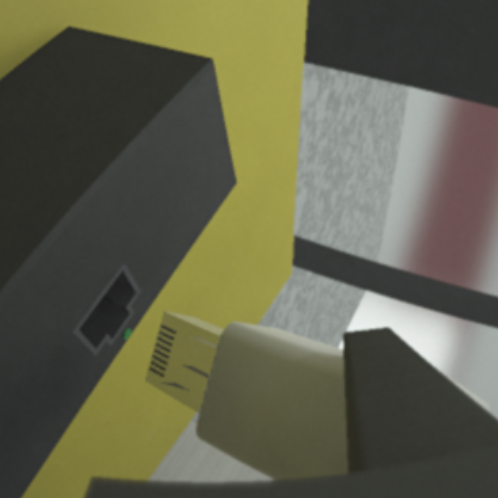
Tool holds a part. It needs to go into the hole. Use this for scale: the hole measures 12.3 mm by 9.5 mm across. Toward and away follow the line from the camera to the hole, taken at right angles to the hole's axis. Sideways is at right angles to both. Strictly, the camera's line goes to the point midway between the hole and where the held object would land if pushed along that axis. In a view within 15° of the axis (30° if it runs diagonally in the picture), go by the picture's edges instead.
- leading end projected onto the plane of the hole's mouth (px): (115, 319)
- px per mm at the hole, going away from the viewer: 3.4
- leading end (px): (169, 348)
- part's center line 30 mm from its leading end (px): (330, 419)
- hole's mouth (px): (108, 310)
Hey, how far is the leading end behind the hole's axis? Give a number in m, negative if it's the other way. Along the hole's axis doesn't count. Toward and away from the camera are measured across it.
0.0032
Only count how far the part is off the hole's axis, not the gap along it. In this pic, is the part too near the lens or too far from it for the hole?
Too far
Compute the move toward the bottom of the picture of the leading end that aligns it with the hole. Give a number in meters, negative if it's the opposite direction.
-0.0007
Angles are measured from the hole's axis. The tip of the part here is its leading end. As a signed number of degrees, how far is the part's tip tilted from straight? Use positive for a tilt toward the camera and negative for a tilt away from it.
-21°
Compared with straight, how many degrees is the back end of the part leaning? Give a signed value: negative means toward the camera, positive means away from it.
-21°
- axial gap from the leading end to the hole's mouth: 0.0110 m
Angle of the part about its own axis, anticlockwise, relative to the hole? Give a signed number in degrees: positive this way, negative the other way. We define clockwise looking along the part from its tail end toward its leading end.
28
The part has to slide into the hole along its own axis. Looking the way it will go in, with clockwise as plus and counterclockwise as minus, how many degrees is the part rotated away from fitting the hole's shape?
-28°
